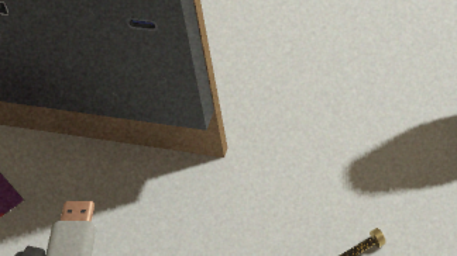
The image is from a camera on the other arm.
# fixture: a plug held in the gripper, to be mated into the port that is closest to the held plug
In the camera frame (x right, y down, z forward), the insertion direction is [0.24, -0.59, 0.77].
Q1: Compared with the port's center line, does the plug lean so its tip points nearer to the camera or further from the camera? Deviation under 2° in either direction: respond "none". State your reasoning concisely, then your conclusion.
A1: Tip at (79, 203)
10 mm back along its center line: (72, 236)
If it were straight, that would be at (65, 235)
The difference has a component of 1.7 px nearer to the camera
At about 1.94 px/mm, that's 1.7 / 1.94 = 0.9 mm
Its rear end leans asin(0.9 / 10) = 5° that way, so its tip points further from the camera
=> further

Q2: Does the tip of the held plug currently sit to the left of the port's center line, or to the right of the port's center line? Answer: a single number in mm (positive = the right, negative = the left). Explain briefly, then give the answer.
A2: Tip at (79, 203), port at (142, 24)
Gap along the axis ≈ 63.6 mm
Pushed straight in, it lands at (155, 32)
Its miss has a component of 15.0 px to the right
Scale that way ≈ 3.18 px/mm
Offset = 15.0 / 3.18 = 4.7 mm
=> 4.7

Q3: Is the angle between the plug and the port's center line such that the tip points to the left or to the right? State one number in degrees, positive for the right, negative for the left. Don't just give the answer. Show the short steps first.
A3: Tip at (79, 203)
10 mm back along its center line: (72, 236)
If it were straight, that would be at (65, 235)
The difference has a component of 7.1 px to the right
At about 3.82 px/mm, that's 7.1 / 3.82 = 1.9 mm
Its rear end leans asin(1.9 / 10) = 11° that way, so its tip points to the left
=> -11

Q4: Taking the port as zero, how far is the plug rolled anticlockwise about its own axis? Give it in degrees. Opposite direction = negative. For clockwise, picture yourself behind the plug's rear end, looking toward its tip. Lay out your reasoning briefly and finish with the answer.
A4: Across its tip, its midline runs from (64, 203) to (94, 203)
Matched to the port, that would run from (64, 203) to (94, 202)
So it's rolled about 2° clockwise
=> -2

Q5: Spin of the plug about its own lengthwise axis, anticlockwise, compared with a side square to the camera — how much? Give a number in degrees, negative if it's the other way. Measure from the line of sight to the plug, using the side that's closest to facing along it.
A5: 16

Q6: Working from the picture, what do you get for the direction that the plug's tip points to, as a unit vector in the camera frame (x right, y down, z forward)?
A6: [0.04, -0.60, 0.80]

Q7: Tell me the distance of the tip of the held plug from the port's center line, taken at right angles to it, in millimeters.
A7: 4.8 mm
